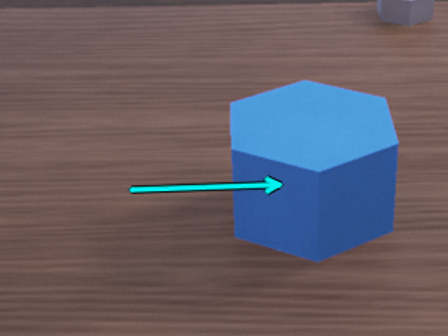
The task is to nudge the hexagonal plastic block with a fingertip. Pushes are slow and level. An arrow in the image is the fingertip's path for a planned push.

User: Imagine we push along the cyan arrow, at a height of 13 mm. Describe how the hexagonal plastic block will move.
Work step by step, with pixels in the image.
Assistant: The push goes from (132, 189) to (279, 184).
In the image, it goes mostly right.
The center of mass is at (311, 166). Projected to the push's height, it's at (310, 183).
The push's line passes through the center of mass.
Pushing right, through the center of mass, slides it with almost no turn.
Answer: It slides along with almost no turn.
